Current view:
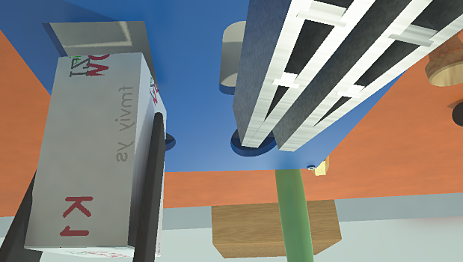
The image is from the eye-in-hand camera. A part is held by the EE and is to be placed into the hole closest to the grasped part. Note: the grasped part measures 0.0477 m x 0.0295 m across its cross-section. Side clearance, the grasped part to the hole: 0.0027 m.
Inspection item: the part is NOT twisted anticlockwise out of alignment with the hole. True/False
False

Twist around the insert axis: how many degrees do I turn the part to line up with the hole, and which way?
5.0°, clockwise

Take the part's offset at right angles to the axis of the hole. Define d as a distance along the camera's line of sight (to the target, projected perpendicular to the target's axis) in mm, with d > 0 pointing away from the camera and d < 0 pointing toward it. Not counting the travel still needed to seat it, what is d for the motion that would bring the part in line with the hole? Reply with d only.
-2.4

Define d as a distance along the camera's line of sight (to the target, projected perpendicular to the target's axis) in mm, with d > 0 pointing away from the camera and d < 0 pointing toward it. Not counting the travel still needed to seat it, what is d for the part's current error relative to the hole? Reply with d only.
2.4

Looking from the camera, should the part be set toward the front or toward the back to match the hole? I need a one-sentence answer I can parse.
It should be set toward the front.

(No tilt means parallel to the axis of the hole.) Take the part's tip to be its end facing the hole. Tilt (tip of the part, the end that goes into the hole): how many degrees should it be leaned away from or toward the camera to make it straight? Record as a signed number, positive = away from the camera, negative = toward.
2.1°

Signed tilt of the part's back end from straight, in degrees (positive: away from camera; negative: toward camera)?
+2.1°

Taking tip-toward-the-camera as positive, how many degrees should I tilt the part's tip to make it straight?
-2.1 degrees

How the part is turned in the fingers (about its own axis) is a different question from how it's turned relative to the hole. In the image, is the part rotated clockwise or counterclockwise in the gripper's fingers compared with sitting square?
counterclockwise

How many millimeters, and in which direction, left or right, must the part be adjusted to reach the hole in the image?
4.6 mm, left
